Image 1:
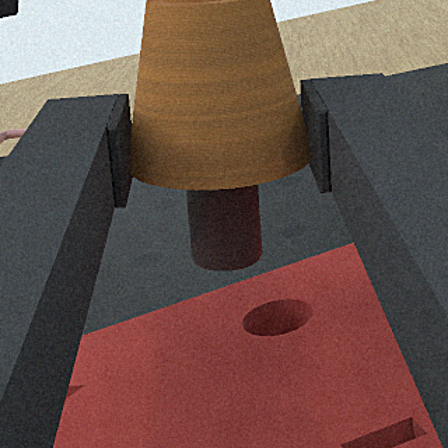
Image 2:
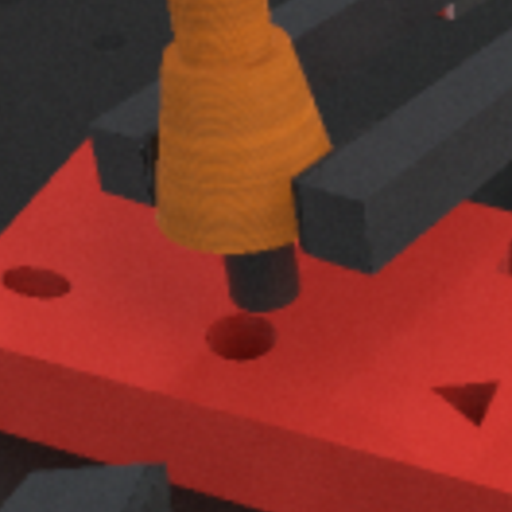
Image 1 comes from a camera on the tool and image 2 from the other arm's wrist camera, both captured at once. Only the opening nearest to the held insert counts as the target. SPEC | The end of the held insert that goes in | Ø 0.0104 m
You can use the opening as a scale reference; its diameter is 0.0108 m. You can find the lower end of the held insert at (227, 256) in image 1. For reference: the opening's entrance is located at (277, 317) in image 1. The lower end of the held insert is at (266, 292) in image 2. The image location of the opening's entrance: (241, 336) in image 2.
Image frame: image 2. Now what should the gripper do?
Swing the held insert's top 6.4° right and 6.1° to the near side, pivoting on its leading end. Move the held insert 4 mm left and 3 mm to the far side. Then guide it straight in.
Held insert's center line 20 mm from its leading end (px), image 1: (216, 125)
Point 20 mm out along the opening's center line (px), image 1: (247, 193)
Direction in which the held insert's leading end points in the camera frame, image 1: [0.08, 0.97, 0.24]
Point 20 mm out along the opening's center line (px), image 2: (237, 229)
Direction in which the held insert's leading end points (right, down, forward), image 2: [0.11, 0.76, 0.64]
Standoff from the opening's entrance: 11 mm
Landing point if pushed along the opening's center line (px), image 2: (267, 350)
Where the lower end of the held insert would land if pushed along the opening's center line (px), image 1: (243, 323)
